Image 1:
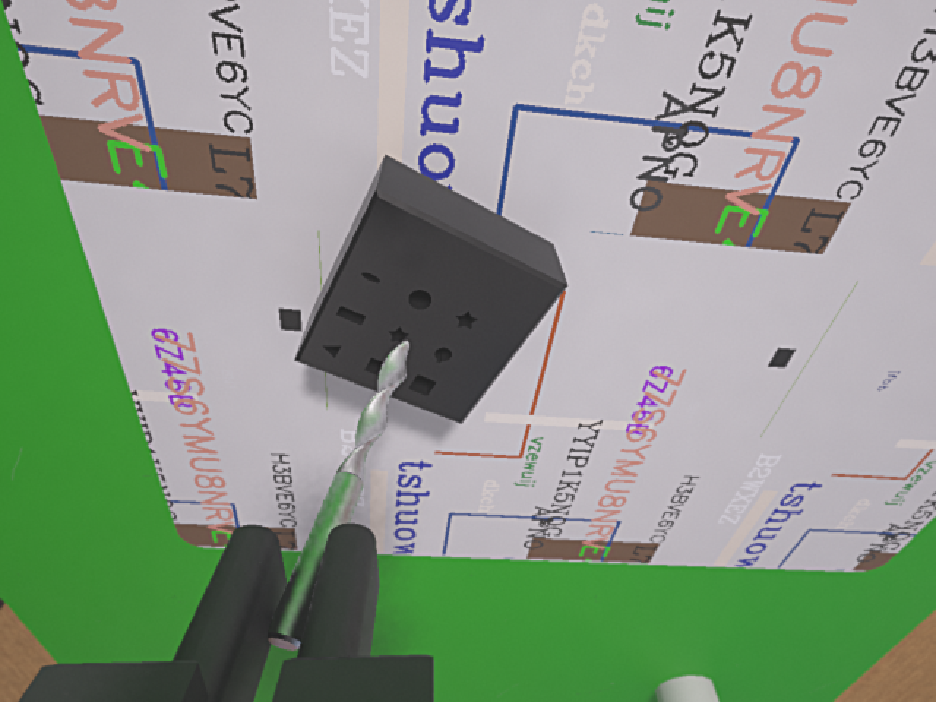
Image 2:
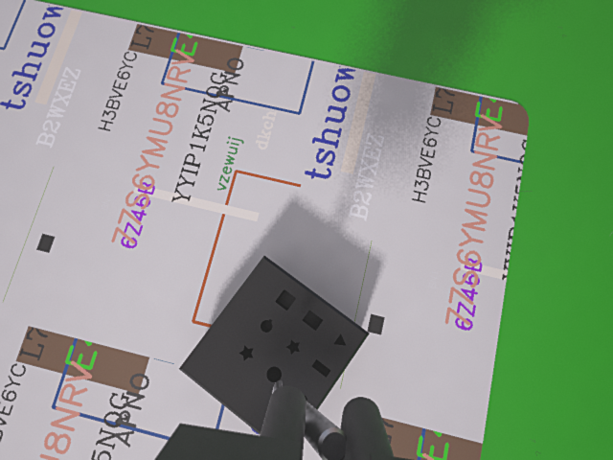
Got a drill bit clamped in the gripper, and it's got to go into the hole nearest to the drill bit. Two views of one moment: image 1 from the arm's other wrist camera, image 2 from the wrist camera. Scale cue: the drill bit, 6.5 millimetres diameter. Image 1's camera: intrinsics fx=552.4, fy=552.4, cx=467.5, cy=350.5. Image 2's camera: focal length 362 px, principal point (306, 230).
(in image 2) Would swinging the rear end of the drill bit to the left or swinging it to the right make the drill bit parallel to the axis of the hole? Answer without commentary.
Left
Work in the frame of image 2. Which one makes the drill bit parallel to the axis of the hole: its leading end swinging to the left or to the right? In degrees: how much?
Right, 14°
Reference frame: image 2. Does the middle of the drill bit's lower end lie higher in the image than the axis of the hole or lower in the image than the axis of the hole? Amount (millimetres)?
0 mm
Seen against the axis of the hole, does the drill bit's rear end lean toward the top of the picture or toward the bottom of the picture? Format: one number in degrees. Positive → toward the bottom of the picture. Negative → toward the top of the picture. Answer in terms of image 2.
-5
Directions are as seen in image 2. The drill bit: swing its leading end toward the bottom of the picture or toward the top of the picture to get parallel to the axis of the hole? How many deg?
Up, 5°
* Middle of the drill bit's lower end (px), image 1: (403, 348)
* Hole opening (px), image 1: (420, 299)
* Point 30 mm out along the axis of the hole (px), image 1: (415, 363)
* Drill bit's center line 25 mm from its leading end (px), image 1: (372, 423)
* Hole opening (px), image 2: (274, 374)
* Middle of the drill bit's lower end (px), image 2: (277, 388)
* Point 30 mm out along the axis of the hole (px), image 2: (266, 392)
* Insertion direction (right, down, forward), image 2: [0.01, 0.17, 0.98]
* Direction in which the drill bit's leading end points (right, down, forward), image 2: [-0.23, 0.25, 0.94]
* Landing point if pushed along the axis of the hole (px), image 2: (281, 375)
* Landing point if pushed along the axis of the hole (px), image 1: (408, 300)
